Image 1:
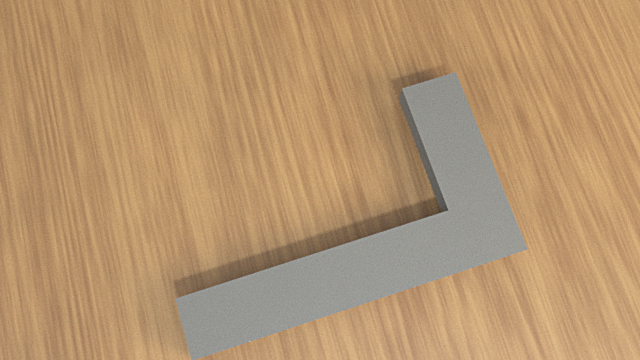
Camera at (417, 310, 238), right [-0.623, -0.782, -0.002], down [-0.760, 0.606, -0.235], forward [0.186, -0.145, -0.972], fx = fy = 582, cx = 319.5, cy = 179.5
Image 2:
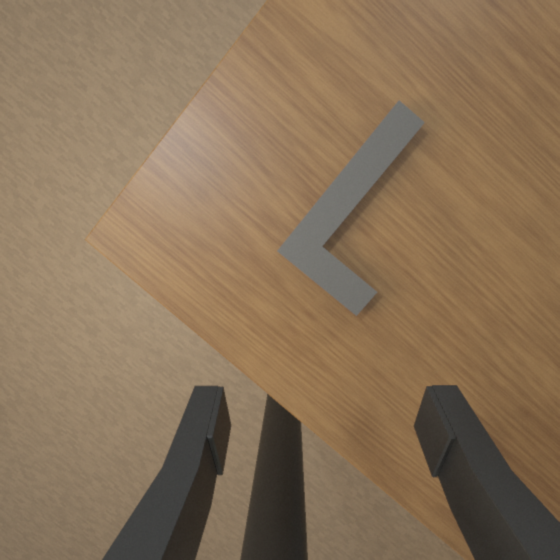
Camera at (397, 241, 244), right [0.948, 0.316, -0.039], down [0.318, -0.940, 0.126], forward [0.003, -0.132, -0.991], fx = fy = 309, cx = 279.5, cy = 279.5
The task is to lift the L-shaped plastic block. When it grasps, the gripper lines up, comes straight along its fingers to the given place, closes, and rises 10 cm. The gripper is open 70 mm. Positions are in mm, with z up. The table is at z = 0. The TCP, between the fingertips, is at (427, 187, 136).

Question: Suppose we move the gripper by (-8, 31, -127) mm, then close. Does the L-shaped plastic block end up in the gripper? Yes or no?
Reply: No
